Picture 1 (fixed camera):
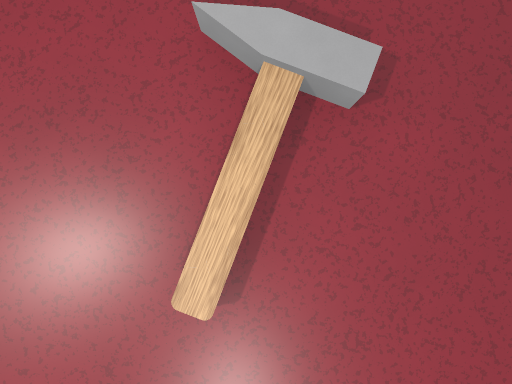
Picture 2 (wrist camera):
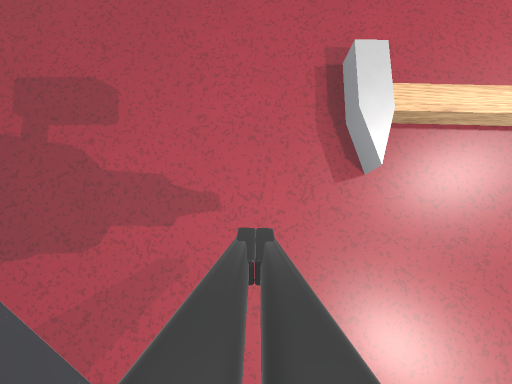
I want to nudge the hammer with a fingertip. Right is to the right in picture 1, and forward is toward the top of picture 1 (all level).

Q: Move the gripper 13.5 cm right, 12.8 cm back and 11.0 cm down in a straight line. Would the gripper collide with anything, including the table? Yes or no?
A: Yes
